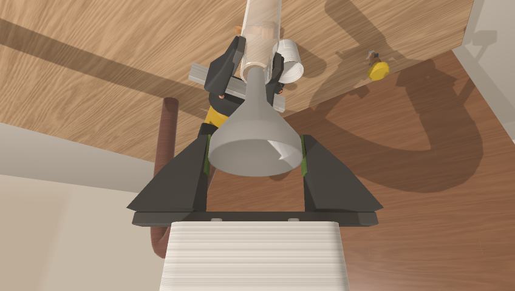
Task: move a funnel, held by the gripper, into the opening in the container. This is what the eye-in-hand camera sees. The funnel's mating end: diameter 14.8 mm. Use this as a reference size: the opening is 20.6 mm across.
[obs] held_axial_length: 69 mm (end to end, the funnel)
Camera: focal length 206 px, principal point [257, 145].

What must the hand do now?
Swing the funnel's rear end 4.8° to the left, pivoting on its tip. Move the funnel 11.4 mm further from the camera. Then guide it straight in.
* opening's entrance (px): [255, 75]
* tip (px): [256, 73]
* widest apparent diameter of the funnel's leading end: 16 px
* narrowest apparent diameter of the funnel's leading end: 13 px
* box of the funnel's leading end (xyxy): [247, 67, 264, 79]
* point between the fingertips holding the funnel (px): [255, 137]
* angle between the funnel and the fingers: 0.0°
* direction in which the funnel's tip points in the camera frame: [0.00, -0.89, 0.46]
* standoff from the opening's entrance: 10.3 mm
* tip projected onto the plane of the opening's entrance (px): [257, 63]
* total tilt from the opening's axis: 4.8°
